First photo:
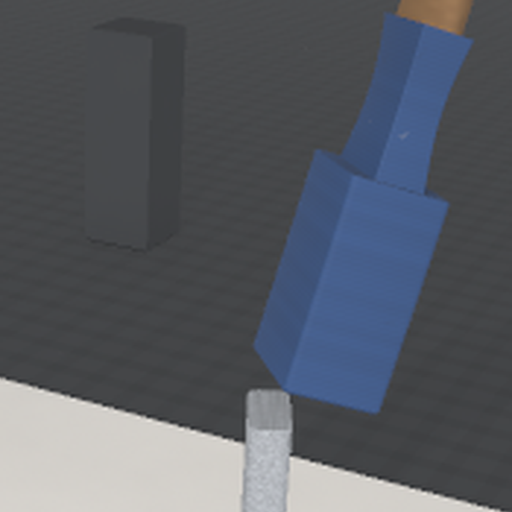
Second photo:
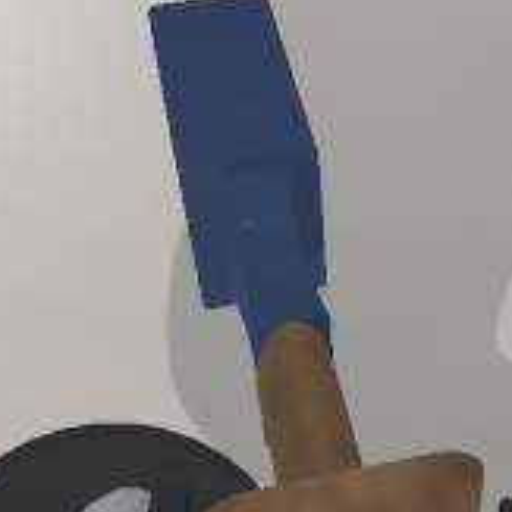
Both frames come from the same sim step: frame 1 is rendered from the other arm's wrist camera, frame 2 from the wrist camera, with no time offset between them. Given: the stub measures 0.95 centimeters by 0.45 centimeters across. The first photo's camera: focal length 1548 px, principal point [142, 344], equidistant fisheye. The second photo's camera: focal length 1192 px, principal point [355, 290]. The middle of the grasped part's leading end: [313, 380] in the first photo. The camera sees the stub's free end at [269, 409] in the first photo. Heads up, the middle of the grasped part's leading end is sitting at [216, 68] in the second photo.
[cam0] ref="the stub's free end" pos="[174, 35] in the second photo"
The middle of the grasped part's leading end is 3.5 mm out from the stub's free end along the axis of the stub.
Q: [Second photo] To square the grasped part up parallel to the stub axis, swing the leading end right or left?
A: Right
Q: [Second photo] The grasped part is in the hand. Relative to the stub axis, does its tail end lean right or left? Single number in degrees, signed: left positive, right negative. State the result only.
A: -13.7
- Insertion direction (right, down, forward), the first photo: [-0.02, 0.91, 0.41]
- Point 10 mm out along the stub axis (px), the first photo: [275, 321]
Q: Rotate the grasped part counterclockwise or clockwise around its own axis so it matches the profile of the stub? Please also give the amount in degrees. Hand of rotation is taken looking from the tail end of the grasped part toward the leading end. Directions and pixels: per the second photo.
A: 9.1° clockwise
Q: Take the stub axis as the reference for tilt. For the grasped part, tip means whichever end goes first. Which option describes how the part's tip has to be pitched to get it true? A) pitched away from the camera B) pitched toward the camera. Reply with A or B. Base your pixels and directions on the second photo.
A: B
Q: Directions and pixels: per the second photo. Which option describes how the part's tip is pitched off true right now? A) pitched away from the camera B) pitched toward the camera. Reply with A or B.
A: A
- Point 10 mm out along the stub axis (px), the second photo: [158, 112]
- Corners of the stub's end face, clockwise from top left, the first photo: [247, 389], [289, 390], [292, 431], [249, 429]
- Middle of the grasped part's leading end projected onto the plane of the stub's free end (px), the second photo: [221, 41]
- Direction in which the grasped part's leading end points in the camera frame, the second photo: [-0.22, -0.71, 0.67]
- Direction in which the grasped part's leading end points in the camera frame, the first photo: [-0.28, 0.93, 0.24]
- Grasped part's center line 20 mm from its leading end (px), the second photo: [252, 212]
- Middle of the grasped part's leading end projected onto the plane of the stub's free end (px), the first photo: [311, 411]
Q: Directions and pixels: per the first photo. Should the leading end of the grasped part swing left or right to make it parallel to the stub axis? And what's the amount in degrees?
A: 14.0° right
